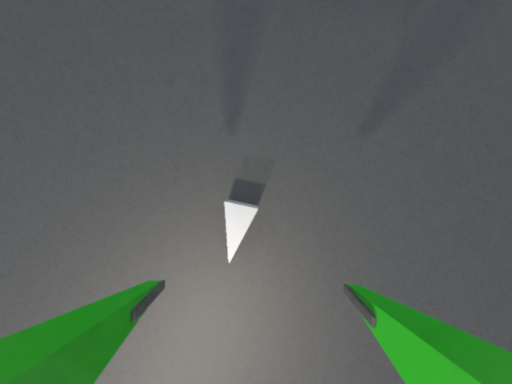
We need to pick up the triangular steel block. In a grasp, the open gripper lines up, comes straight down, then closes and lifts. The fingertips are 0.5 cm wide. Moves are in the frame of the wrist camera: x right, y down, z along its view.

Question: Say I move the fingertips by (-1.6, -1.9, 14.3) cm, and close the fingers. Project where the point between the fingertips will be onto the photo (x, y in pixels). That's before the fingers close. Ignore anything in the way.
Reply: (240, 223)

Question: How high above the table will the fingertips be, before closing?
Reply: 1.3 cm

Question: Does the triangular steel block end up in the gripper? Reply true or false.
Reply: true
